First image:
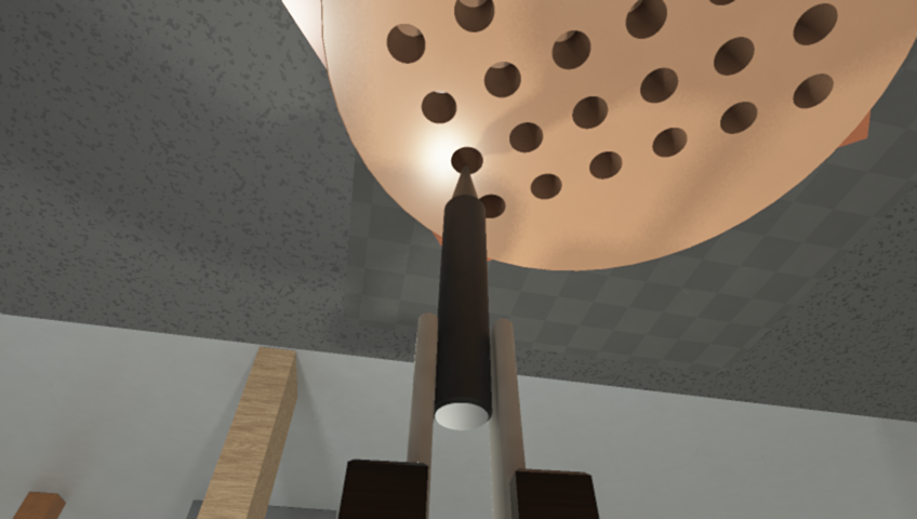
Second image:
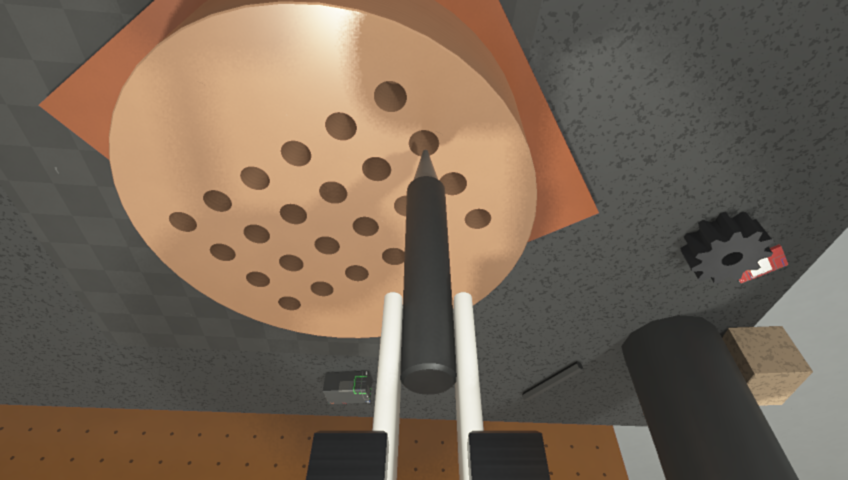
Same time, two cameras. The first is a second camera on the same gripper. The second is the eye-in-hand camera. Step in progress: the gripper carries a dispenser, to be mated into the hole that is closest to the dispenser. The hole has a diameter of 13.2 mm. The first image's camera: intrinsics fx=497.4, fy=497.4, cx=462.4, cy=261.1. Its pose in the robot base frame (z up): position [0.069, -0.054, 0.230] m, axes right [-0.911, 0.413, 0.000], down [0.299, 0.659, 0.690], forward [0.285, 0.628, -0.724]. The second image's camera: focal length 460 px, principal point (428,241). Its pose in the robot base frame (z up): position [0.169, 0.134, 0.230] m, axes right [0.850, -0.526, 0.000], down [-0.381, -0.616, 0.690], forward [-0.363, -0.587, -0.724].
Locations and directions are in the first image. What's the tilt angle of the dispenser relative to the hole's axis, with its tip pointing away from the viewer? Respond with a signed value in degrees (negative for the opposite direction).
0

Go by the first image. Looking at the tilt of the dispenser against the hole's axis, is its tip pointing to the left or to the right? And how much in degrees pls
1° right

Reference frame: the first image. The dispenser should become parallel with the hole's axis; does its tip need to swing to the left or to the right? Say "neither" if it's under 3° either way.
neither
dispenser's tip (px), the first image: (465,168)
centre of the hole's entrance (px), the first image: (466,161)
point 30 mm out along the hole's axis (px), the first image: (467,206)
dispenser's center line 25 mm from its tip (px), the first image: (464,207)
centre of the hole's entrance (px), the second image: (423,143)
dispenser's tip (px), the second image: (425,152)
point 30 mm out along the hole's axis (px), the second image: (423,185)
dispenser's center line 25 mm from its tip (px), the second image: (425,188)
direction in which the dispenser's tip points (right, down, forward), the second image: [-0.01, -0.69, 0.72]
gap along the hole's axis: 6.1 mm
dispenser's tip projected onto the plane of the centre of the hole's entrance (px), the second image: (425,144)
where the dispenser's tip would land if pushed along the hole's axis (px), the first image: (465,160)

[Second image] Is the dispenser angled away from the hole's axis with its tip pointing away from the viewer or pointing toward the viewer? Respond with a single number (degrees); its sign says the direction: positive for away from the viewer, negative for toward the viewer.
0
